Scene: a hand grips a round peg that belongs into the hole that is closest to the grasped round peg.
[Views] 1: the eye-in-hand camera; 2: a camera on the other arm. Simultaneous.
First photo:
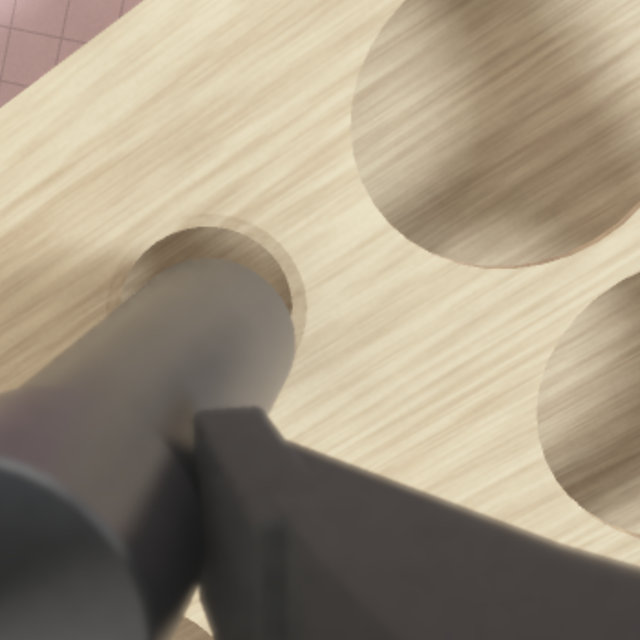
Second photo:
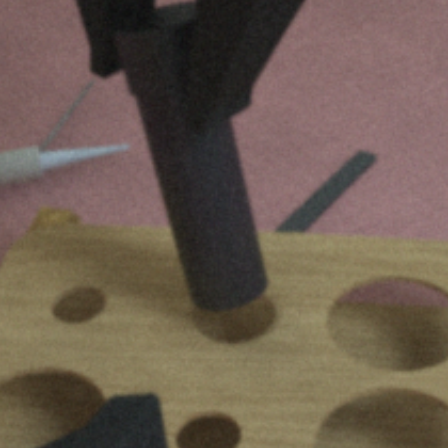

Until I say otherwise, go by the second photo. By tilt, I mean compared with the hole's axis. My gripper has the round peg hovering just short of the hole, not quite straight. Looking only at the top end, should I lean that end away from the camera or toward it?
Toward the camera.
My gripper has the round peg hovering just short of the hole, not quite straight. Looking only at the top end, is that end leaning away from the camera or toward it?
Away from the camera.
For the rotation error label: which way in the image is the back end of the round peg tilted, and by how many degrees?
Left, 9°
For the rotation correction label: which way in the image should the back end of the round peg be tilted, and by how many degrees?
Right, 9°
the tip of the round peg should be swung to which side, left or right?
left
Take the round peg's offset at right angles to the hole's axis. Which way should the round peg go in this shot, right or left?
It should go right.
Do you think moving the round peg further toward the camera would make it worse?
Yes
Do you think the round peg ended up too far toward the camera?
Yes
